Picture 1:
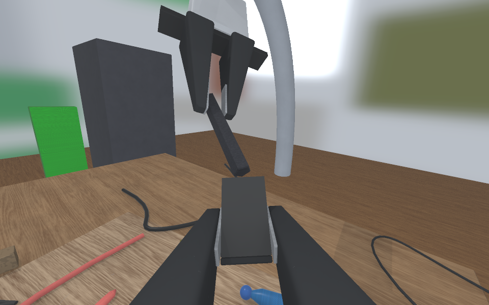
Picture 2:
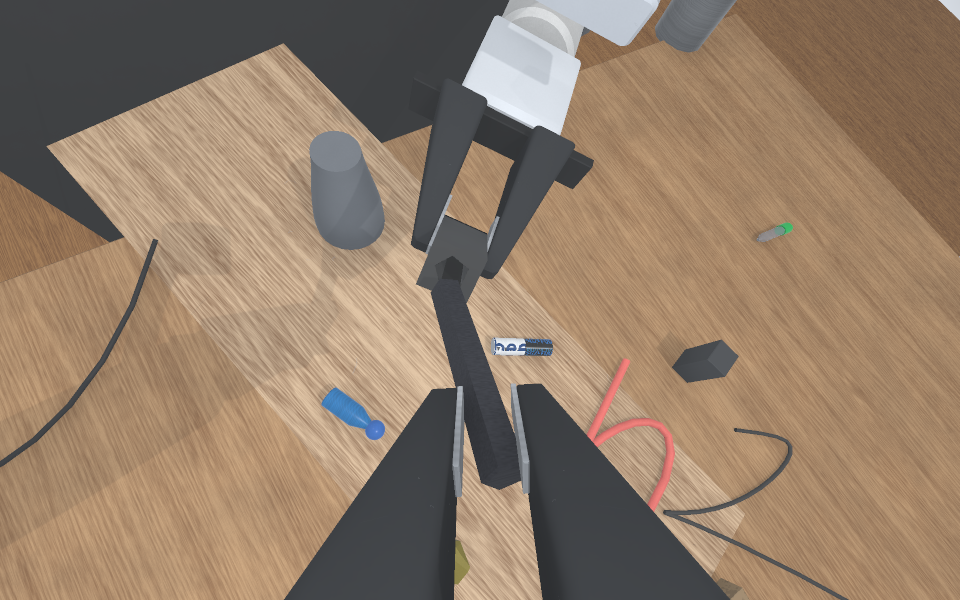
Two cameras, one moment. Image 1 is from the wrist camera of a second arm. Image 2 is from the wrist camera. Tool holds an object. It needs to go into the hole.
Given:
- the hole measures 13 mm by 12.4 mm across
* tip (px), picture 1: (242, 172)
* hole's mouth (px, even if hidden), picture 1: (243, 184)
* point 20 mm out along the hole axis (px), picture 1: (242, 152)
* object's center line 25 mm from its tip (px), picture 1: (228, 142)
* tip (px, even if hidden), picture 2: (445, 288)
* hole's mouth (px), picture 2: (451, 272)
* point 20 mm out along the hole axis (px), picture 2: (446, 293)
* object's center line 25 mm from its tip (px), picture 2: (460, 334)
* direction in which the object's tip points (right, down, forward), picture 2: [-0.26, -0.62, 0.74]
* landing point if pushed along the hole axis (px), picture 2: (447, 279)
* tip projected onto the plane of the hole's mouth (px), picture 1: (243, 186)
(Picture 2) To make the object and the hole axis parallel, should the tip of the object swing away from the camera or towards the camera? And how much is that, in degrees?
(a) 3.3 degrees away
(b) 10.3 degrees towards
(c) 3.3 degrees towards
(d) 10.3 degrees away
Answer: d
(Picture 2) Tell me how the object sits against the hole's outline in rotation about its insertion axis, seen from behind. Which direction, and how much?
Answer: Counterclockwise, 27.3 degrees
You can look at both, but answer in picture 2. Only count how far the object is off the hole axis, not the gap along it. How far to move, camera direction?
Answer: 3.4 mm toward the camera.
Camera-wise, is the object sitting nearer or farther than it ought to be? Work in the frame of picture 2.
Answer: farther
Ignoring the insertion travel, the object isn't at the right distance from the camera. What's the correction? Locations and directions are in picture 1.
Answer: Bring it closer to the camera.
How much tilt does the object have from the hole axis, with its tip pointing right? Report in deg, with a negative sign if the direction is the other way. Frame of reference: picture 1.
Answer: 20.1
